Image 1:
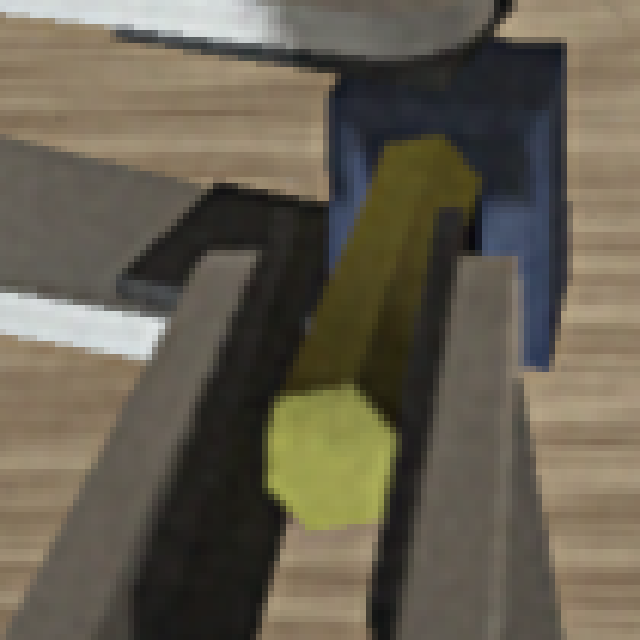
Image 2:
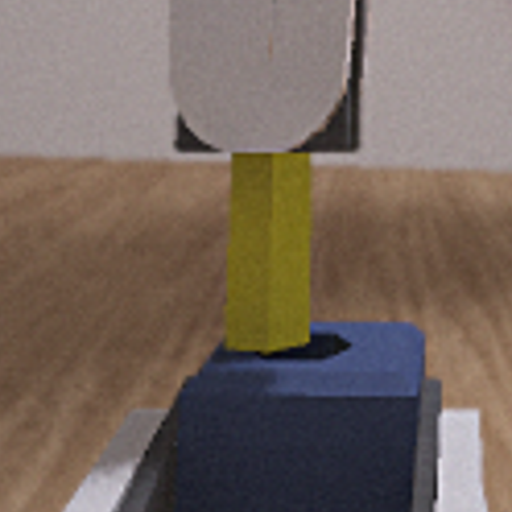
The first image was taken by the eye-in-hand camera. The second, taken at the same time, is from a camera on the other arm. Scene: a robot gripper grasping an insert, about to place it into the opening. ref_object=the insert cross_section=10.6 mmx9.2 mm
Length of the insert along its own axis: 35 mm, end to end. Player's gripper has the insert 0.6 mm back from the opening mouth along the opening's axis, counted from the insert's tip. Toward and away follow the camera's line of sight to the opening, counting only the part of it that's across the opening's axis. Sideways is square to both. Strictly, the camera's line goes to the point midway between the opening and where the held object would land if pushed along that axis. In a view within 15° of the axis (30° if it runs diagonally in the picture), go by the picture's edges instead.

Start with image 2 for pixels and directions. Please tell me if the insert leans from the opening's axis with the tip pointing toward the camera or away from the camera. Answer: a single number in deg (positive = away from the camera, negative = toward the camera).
-2

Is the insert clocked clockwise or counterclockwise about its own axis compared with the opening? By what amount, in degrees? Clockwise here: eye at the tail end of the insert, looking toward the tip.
clockwise, 17 degrees
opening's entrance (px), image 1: (425,227)
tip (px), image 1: (425,189)
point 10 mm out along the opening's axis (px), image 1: (399,294)
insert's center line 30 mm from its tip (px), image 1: (348,410)
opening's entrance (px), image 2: (300,345)
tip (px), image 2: (266,339)
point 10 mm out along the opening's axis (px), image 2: (303,251)
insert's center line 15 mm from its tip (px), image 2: (270,198)
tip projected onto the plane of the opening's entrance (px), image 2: (266,344)
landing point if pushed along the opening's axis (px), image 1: (427,185)
